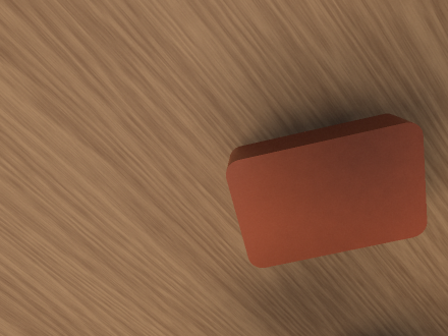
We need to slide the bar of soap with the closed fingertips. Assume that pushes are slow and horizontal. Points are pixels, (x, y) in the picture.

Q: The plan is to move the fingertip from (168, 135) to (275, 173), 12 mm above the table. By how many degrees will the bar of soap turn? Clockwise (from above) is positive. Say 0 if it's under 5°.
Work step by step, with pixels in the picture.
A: In the picture, it goes mostly right.
The center of mass is at (324, 190).
The push's line passes through the center of mass.
Pushing right, through the center of mass, slides it with almost no turn.
Answer: 0
